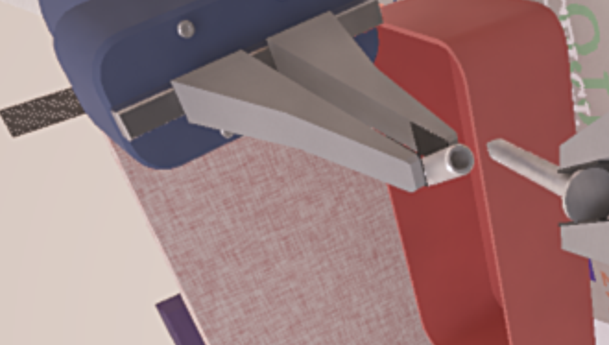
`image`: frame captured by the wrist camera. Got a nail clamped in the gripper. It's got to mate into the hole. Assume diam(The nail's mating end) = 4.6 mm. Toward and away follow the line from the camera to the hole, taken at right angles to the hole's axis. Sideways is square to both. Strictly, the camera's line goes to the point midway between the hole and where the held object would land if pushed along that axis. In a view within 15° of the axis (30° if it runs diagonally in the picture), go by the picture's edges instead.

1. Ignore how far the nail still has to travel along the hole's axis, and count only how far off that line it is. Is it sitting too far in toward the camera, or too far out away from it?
Too far out away from it

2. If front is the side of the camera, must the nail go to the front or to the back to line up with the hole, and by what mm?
To the front, 2.0 mm.

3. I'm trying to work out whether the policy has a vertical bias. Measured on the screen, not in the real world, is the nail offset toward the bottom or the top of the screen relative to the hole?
Top

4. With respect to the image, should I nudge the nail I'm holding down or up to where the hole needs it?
down

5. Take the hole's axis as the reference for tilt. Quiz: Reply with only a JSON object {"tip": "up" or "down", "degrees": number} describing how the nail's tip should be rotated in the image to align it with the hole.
{"tip": "down", "degrees": 16}
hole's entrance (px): [460, 159]
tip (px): [488, 144]
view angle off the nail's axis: 22 degrees
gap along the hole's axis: 15.2 mm
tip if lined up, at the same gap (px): [481, 151]
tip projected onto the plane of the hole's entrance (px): [466, 152]
